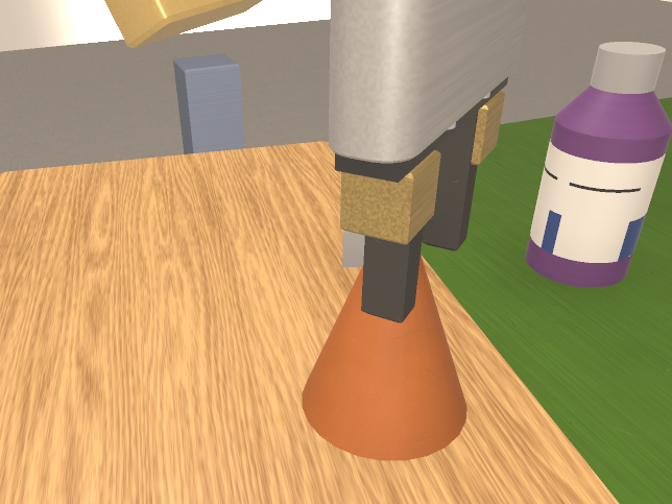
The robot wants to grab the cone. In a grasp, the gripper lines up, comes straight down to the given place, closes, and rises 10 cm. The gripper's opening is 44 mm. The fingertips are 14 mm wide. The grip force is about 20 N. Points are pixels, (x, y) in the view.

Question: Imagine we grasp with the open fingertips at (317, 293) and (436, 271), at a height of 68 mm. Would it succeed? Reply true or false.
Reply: false
